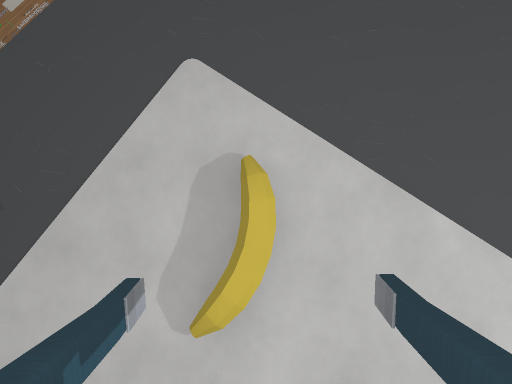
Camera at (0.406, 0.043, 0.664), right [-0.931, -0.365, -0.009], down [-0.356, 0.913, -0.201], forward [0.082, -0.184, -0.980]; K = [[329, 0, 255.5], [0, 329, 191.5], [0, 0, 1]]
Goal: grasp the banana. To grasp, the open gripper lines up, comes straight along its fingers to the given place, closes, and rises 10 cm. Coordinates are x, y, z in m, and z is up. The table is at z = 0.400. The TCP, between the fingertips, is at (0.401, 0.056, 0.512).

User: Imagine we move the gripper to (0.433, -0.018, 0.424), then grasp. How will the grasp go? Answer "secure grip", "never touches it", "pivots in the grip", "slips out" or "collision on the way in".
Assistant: never touches it

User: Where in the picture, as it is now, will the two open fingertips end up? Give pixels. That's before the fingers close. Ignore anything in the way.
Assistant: (188, 170) and (323, 168)
